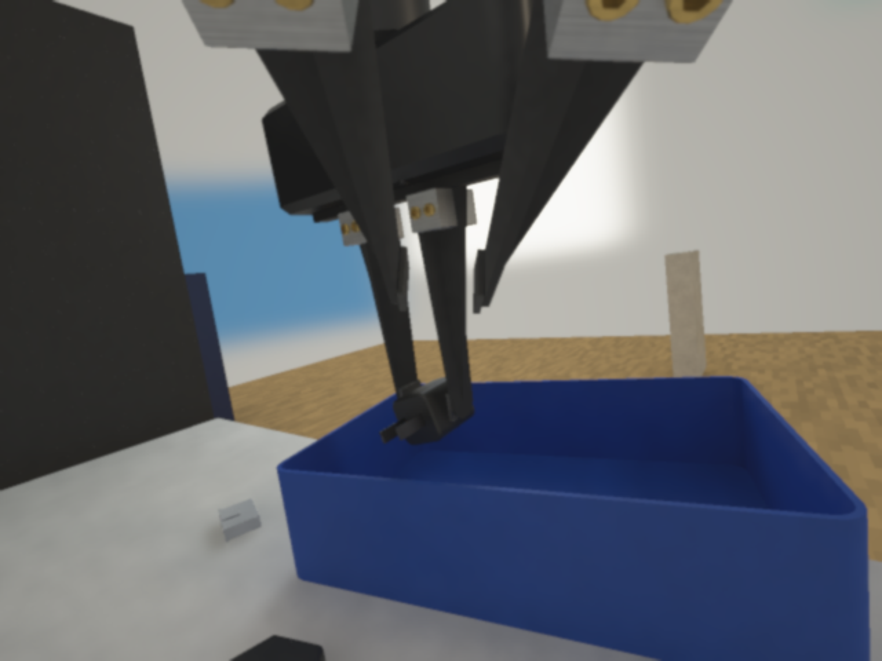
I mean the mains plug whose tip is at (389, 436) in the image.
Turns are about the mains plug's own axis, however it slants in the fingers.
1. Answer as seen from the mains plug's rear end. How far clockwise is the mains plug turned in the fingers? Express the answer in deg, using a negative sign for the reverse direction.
18
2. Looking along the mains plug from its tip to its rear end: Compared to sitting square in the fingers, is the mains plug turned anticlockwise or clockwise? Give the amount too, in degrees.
18° anticlockwise
